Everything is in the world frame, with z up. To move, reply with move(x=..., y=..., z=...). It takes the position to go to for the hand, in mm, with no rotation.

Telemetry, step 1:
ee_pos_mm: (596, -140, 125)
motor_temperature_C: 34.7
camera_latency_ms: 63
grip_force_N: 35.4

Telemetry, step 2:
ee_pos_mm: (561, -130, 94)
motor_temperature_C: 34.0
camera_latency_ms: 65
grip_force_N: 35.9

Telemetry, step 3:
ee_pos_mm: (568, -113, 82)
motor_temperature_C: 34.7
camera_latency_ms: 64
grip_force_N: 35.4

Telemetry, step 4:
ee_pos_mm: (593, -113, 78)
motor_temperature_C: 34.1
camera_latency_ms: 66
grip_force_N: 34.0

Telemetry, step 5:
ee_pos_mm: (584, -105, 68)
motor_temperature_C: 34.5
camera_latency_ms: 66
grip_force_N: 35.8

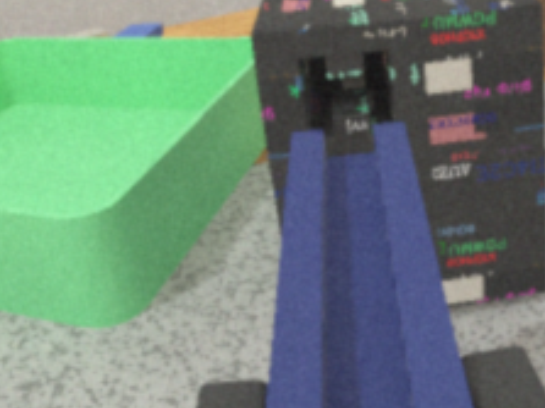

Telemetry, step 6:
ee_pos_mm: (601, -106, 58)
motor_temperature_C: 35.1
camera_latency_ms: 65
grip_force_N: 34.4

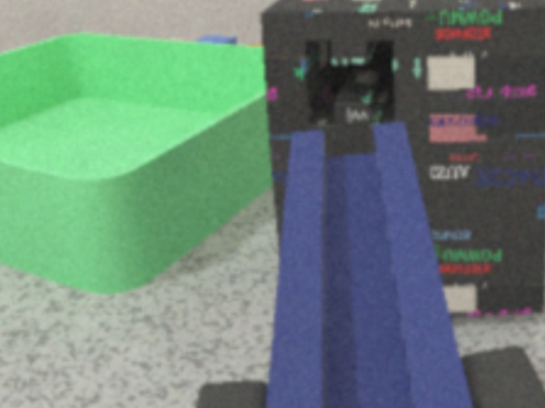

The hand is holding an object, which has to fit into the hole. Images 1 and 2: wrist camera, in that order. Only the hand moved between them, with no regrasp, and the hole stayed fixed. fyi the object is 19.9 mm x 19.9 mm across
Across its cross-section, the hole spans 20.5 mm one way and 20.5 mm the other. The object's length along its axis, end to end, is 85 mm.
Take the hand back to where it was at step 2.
move(x=561, y=-130, z=94)
